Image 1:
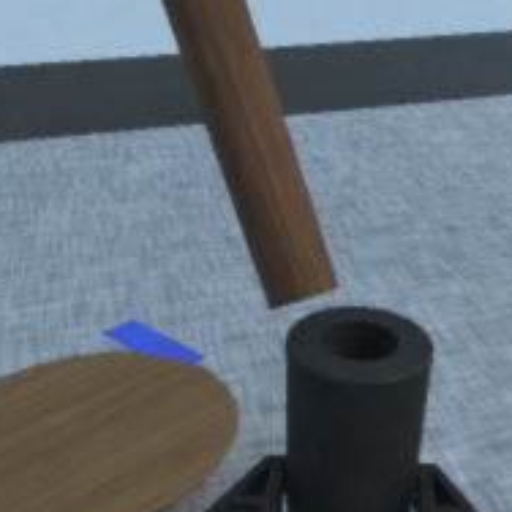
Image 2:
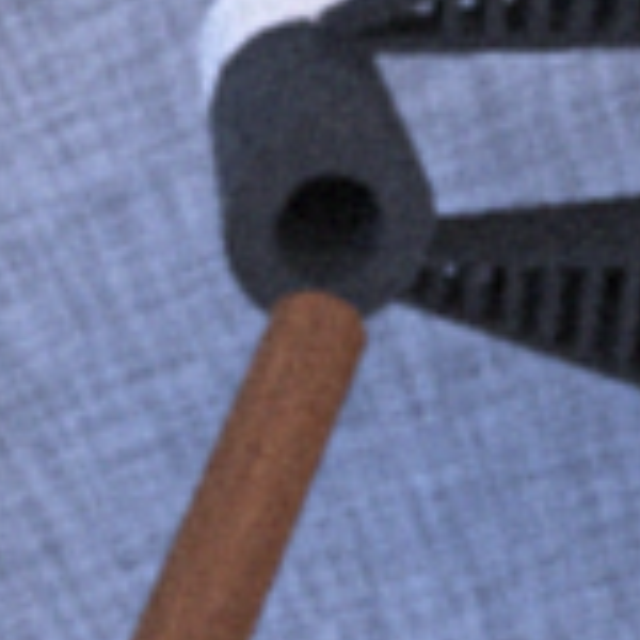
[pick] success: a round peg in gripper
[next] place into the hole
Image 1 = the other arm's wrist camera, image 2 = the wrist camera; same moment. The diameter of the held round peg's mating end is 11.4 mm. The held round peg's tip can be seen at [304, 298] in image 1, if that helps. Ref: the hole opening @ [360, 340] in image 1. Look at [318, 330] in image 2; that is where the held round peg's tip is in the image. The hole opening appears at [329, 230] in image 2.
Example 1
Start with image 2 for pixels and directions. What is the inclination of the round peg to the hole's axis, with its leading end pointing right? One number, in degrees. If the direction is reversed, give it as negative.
27
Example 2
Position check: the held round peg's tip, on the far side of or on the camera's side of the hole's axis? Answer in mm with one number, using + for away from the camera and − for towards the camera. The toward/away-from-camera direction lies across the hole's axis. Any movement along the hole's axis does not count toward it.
8.4
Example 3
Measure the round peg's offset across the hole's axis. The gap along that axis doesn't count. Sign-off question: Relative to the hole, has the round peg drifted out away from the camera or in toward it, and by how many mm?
Out away from the camera, 8.4 mm
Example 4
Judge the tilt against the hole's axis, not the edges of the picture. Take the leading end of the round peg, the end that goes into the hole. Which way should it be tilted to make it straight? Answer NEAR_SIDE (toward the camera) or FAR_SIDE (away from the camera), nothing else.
FAR_SIDE
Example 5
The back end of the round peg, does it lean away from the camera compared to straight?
Yes
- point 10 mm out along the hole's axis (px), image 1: [364, 282]
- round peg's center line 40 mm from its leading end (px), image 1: [213, 29]
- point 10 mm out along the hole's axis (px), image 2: [338, 265]
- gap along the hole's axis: 5.7 mm
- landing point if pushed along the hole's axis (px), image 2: [313, 309]
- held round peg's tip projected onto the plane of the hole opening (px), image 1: [304, 331]
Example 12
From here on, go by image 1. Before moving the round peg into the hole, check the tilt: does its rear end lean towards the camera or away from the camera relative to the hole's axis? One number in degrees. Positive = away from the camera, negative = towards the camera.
25
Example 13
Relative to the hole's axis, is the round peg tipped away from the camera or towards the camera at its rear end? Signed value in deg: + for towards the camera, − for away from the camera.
-25
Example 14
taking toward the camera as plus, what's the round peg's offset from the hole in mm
-2.0 mm
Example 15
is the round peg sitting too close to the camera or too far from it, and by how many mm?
too far from the camera, 2.0 mm
